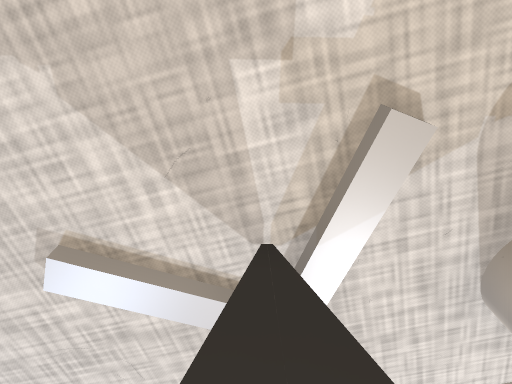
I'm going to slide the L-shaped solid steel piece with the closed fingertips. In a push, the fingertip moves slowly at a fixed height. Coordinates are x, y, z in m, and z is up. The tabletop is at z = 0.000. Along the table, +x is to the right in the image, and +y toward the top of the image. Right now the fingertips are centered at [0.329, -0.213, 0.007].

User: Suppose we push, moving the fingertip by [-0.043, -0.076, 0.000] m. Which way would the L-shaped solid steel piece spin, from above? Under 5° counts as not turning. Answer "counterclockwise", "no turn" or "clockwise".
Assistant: no turn
